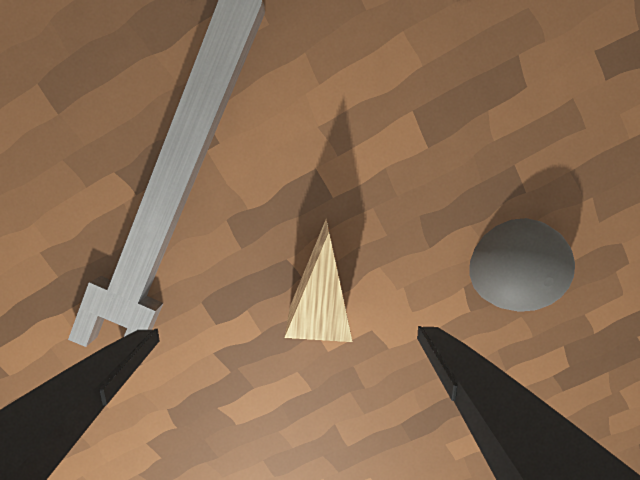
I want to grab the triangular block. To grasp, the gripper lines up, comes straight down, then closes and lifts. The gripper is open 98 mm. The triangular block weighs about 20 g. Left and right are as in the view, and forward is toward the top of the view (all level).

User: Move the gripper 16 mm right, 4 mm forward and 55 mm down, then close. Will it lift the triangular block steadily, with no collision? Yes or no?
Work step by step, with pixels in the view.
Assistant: Open fingertips: [236, 273] and [416, 271]
Their height above the table: 14 mm
Way in: clear.
The fingers overlap it by 19 mm from their tips.
Width at the pads: 17 mm
Once gripped, the pads press on it about 15° from head-on.
Weight: about 20 g
Center of mass: [321, 292], 10 mm horizontally from the middle of where it's gripped
The pads can hold that.
Answer: Yes

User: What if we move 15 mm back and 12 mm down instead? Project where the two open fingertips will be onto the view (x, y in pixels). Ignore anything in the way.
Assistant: [177, 351] and [405, 349]

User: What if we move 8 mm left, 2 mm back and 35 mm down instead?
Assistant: [177, 298] and [379, 296]

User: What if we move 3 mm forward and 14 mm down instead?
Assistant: [174, 310] and [407, 308]
